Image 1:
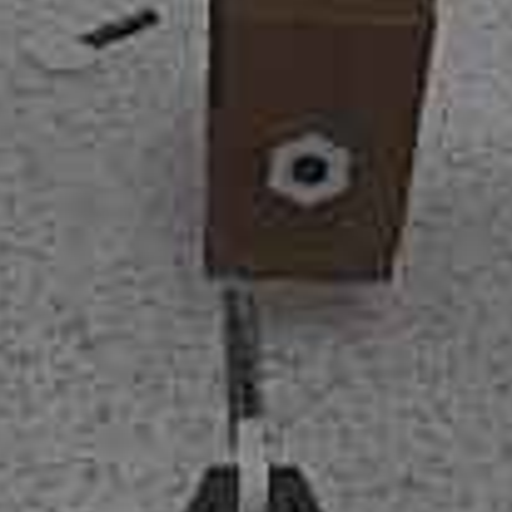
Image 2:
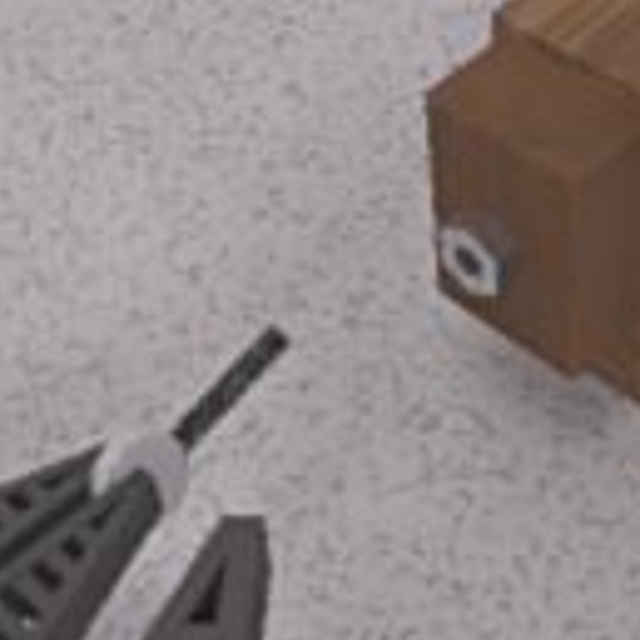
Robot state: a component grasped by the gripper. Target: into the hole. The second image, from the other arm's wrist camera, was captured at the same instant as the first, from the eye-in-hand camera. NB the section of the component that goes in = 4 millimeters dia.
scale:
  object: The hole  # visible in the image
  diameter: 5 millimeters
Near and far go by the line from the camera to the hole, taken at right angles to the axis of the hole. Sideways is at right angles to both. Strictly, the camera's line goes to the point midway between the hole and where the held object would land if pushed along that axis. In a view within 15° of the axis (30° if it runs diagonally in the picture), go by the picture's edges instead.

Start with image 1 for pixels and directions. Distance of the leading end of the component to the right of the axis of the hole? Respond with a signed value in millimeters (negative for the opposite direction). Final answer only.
-8.7
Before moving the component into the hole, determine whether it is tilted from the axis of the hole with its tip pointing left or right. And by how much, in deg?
3 deg left
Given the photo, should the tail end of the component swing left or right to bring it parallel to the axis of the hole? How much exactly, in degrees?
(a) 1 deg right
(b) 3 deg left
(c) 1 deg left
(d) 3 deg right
b
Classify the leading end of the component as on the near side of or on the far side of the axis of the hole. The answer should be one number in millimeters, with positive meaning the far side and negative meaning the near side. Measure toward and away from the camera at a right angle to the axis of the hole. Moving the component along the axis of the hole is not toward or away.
-1.6
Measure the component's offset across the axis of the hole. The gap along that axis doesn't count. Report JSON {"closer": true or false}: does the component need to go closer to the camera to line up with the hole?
{"closer": false}
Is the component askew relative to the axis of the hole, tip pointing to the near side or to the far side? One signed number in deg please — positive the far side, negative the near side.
-9
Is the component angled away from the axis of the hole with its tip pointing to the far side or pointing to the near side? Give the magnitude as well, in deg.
9 deg to the near side
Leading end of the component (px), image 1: [239, 295]
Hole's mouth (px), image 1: [309, 170]
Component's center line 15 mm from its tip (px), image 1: [246, 408]
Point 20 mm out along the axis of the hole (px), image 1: [315, 273]
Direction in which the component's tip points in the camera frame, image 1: [-0.06, -0.77, 0.64]
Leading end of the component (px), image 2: [280, 335]
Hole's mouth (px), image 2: [468, 262]
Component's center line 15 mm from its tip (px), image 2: [198, 422]
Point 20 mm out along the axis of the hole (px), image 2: [359, 351]
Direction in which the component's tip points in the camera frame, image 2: [0.60, -0.67, 0.43]
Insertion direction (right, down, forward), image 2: [0.66, -0.54, 0.52]
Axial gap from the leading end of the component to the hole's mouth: 25.2 mm
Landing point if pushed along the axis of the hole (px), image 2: [419, 226]
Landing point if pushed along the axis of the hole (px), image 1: [241, 161]
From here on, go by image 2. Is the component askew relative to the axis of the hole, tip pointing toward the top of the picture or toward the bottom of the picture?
Up
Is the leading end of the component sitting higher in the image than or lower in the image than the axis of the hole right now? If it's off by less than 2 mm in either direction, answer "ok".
Higher
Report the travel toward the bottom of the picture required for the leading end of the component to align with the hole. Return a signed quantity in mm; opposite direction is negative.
7.7
